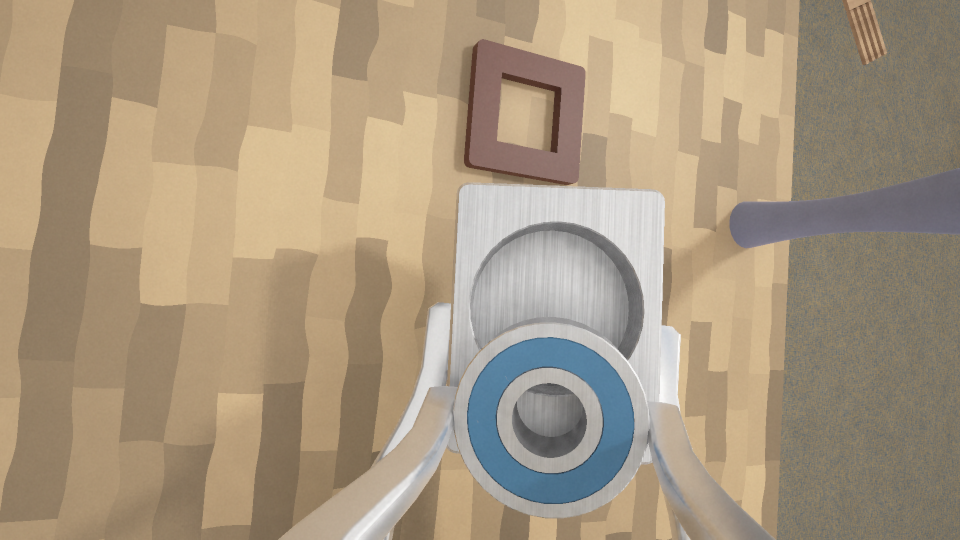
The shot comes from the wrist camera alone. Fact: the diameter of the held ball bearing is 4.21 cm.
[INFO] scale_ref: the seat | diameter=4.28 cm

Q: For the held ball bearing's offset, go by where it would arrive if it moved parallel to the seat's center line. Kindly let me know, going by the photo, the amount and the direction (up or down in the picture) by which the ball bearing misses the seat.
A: Down, 23.0 mm
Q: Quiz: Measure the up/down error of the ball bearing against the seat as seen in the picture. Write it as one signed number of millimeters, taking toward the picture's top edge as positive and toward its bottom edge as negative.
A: -23.0 mm
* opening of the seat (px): (555, 308)
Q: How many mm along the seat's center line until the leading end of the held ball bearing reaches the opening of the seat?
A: Can't tell exactly from nearly end-on: about 0 to 4 mm. A look from the side would settle it.
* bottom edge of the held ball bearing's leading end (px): (550, 491)
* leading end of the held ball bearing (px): (549, 403)
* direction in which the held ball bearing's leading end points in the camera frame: [0.13, 0.02, 0.99]
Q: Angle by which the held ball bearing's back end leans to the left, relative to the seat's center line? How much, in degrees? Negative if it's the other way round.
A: 5
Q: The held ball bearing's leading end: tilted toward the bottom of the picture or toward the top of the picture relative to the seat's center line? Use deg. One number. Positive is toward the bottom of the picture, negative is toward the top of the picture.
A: -3
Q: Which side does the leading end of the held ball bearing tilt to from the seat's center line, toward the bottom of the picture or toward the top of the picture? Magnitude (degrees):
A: up, 3°
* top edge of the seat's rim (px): (555, 222)
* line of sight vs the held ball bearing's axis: 13°
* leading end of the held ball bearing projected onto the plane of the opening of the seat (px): (549, 402)
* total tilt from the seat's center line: 6°
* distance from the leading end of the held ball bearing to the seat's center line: 23.1 mm
